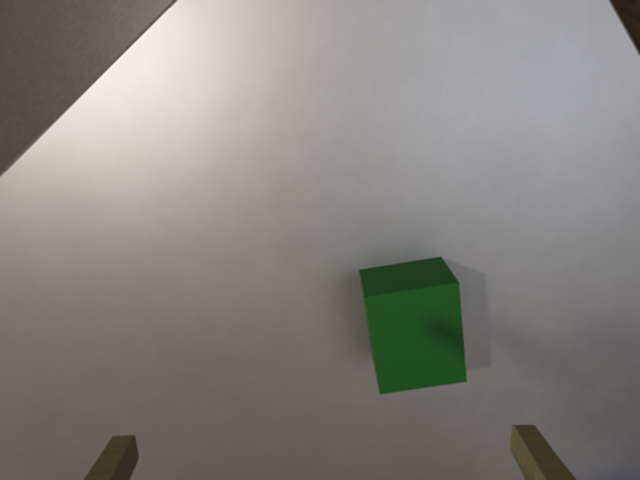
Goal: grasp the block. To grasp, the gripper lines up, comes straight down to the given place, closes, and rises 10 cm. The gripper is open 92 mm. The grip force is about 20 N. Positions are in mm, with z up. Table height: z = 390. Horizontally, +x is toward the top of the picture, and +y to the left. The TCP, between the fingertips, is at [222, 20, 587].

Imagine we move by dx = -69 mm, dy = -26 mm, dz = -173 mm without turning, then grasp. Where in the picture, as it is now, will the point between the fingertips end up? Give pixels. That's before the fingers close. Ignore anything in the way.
[359, 330]

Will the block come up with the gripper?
No

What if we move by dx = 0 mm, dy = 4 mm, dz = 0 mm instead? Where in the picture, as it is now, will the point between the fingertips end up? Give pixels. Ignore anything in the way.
[307, 440]

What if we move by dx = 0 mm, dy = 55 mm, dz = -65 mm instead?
[174, 314]

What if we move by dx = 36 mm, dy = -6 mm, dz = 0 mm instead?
[351, 307]

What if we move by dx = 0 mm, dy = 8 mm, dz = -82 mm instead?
[300, 294]

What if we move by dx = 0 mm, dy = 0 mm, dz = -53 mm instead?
[321, 330]

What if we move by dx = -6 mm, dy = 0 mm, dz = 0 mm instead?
[324, 458]

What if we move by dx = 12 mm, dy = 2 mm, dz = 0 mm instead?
[315, 401]
